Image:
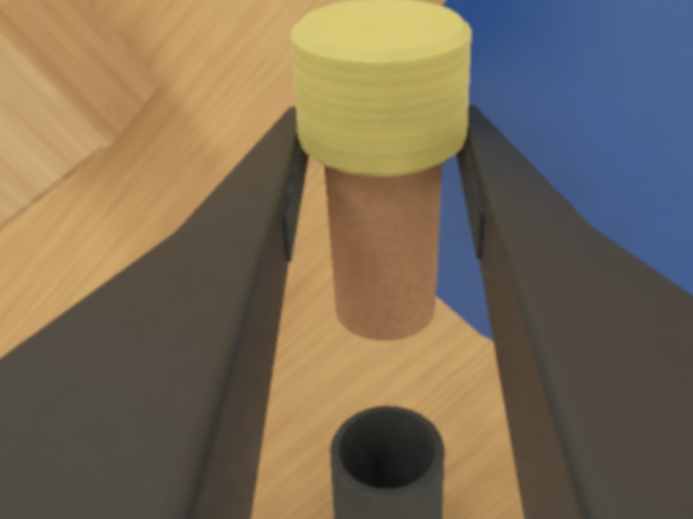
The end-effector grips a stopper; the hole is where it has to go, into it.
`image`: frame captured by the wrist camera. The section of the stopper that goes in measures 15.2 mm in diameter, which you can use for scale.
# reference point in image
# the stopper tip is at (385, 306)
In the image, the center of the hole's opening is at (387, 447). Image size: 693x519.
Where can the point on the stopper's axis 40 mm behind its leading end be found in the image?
(381, 41)

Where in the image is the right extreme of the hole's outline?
(435, 446)

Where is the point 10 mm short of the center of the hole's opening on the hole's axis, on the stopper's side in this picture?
(386, 402)

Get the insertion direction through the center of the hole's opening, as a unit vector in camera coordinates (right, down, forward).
[0.01, 0.89, 0.46]

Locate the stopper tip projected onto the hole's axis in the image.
(385, 307)

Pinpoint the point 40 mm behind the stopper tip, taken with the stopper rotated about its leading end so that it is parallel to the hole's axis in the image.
(381, 42)

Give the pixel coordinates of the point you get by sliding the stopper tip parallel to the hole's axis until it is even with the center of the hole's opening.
(387, 447)
